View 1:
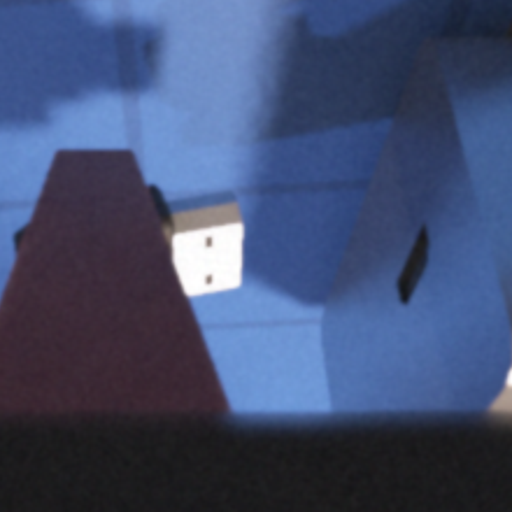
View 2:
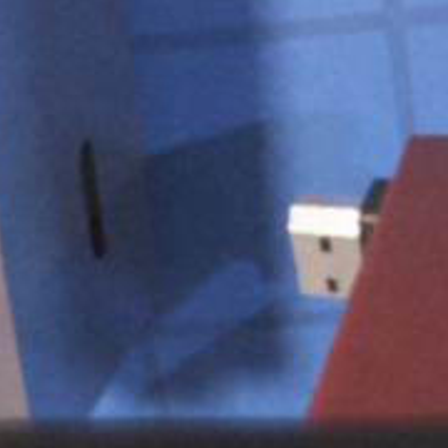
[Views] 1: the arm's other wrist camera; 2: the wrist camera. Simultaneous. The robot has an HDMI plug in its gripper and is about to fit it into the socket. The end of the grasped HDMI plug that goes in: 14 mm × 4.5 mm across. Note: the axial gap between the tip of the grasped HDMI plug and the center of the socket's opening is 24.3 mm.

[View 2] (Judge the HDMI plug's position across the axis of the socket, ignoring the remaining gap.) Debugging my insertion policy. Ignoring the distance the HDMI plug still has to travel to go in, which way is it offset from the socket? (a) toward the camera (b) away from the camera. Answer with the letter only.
b
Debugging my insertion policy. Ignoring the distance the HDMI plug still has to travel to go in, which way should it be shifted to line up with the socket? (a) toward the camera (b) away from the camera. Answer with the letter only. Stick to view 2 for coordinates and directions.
a
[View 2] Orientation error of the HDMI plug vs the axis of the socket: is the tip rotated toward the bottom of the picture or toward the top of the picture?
Up
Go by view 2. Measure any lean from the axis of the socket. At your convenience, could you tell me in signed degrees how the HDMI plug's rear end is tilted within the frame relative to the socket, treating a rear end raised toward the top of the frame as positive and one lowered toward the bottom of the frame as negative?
-4°
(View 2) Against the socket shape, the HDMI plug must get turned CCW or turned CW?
CW
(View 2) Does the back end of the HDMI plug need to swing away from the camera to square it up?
Yes
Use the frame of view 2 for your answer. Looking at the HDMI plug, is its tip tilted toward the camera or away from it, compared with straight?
away
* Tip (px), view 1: (235, 244)
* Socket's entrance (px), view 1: (413, 269)
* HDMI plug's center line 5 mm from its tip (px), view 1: (198, 251)
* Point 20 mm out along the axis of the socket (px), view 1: (262, 269)
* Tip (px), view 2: (300, 250)
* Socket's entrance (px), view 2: (92, 202)
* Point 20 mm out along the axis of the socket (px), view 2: (261, 201)
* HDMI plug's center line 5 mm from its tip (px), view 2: (340, 254)
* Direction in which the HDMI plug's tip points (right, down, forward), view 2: [-0.98, -0.08, 0.19]
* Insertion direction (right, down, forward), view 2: [-1.00, 0.00, 0.00]
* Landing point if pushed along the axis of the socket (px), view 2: (98, 251)
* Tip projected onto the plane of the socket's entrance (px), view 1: (426, 243)
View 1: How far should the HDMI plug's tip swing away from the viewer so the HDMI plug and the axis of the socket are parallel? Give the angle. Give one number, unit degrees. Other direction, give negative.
-7
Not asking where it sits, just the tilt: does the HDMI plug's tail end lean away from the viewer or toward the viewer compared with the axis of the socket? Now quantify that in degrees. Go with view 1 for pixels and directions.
Toward, 7 degrees
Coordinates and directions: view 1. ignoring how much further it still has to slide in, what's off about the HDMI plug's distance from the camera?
it's too close
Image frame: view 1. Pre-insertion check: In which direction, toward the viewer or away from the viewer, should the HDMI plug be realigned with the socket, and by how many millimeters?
Away from the viewer, 5.3 mm
